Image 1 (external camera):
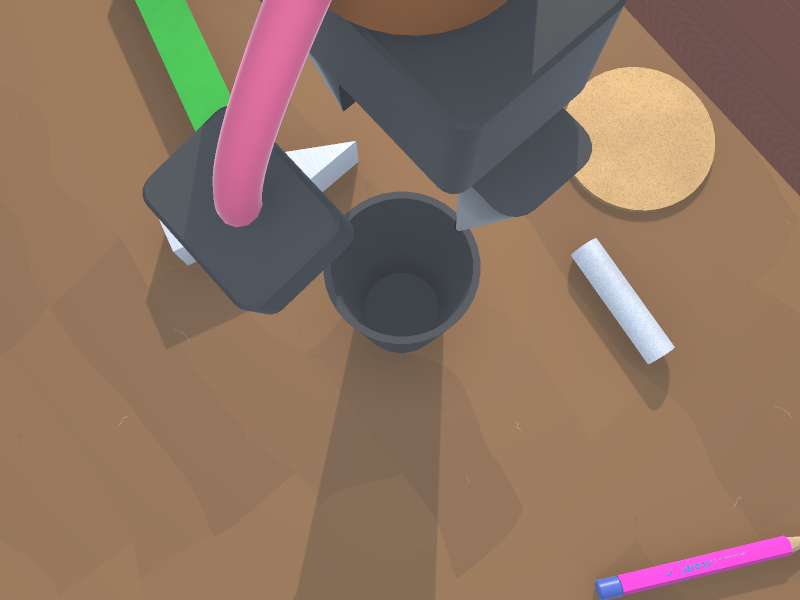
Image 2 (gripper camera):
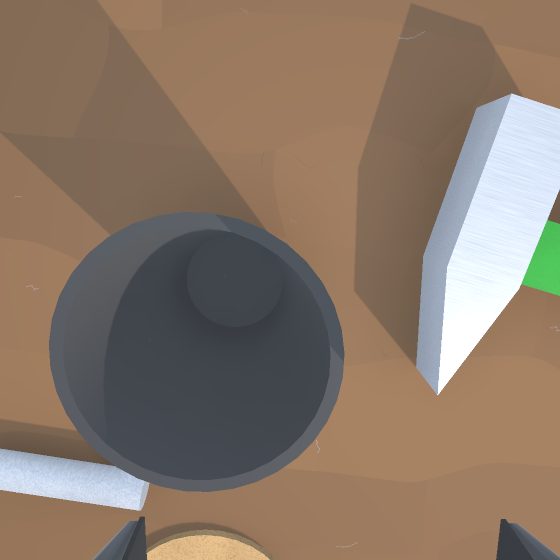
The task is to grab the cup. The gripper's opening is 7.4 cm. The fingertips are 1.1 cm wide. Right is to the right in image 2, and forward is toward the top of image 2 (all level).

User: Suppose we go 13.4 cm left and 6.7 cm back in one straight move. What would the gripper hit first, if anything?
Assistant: Nothing
